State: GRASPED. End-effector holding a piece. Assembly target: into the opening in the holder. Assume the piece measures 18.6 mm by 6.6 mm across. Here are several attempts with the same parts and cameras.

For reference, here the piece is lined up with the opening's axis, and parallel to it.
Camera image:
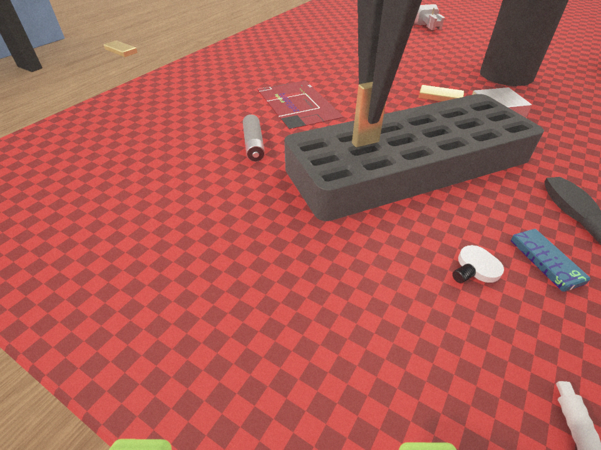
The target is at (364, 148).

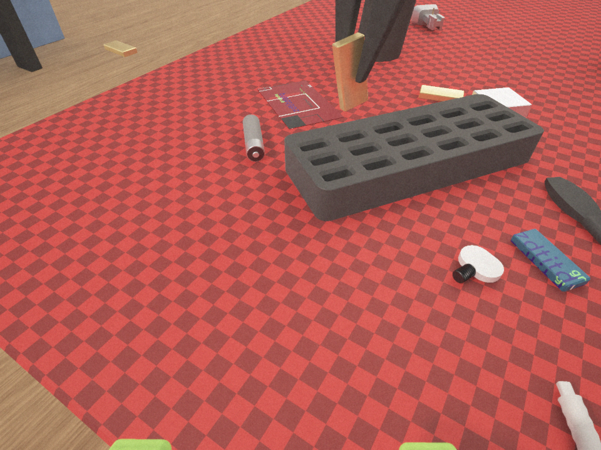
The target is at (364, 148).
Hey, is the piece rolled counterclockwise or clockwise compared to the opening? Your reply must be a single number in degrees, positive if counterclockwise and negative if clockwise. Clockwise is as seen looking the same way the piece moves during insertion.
7
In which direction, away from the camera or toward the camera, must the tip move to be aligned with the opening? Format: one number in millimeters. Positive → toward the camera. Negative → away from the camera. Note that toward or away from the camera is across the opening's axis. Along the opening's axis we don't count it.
2.5
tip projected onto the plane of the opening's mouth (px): (349, 145)
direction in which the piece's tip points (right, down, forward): [0.19, 0.66, 0.73]

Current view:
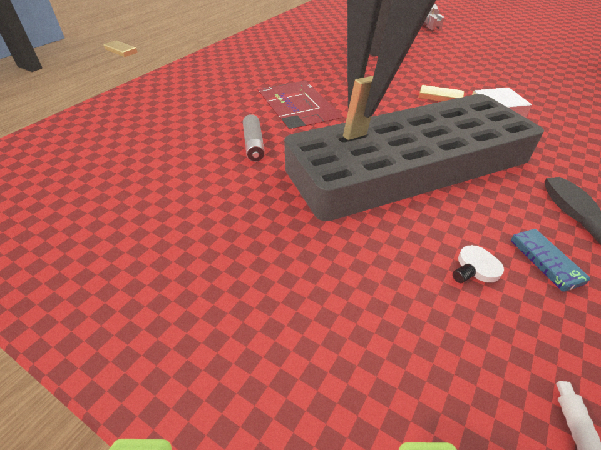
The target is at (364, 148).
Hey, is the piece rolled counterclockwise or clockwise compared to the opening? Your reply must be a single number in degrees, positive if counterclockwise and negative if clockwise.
13
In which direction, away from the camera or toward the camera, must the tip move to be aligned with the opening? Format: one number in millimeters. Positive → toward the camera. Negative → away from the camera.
13.8
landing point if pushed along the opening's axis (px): (354, 137)
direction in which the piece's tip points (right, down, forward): [-0.11, 0.72, 0.68]
